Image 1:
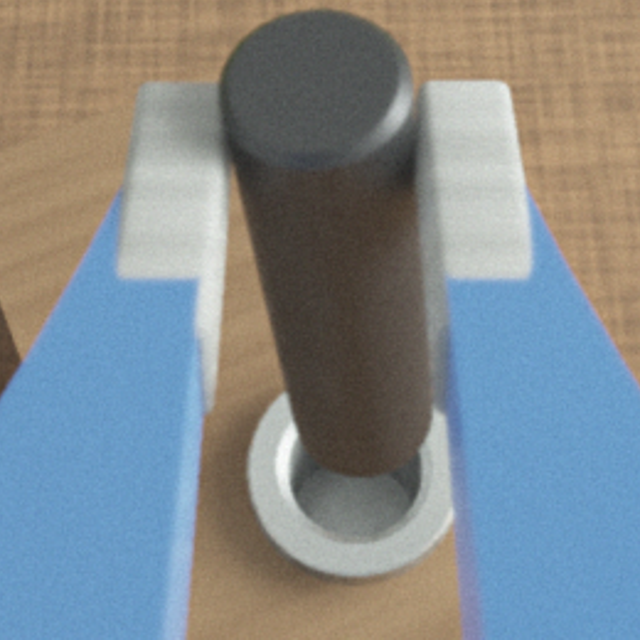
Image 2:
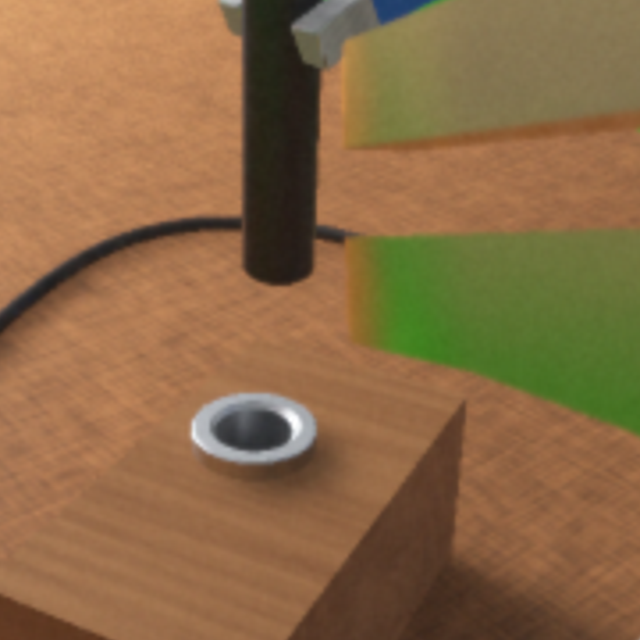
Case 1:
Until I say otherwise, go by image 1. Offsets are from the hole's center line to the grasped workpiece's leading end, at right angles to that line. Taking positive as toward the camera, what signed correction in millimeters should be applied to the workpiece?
-6.2 mm

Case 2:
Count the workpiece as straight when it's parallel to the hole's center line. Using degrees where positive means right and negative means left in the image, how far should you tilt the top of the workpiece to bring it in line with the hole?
4.8°

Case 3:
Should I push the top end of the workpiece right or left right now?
Right

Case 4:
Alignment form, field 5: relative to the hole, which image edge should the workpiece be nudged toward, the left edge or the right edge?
Left edge

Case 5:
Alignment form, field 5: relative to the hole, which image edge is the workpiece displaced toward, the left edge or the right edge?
Right edge

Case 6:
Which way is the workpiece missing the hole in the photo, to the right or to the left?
It's missing it to the right.

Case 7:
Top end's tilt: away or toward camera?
away

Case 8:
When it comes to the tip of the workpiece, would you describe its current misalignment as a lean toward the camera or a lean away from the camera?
Toward
